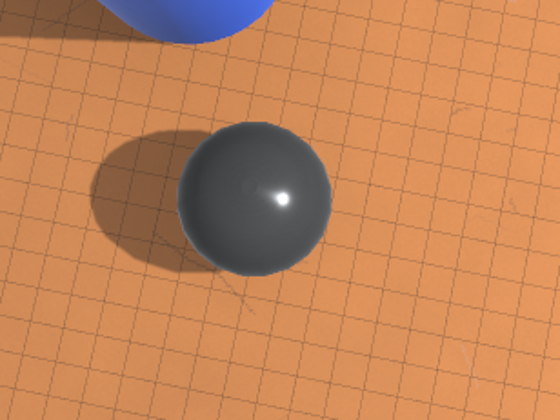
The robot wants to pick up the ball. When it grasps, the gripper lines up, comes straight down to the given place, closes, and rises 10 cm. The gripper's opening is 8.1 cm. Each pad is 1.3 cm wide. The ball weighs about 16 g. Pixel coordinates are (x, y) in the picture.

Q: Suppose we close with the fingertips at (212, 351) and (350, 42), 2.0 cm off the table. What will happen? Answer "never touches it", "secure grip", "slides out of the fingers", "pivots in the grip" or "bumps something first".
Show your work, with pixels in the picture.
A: Way in: clear.
The fingers overlap it by 1.7 cm from their tips.
Width at the pads: 3.6 cm
Once gripped, the pads press on it about 10° from head-on.
Weight: about 16 g
Center of mass: (254, 199), 0.6 cm horizontally from the middle of where it's gripped
The pads can hold that.
Answer: secure grip
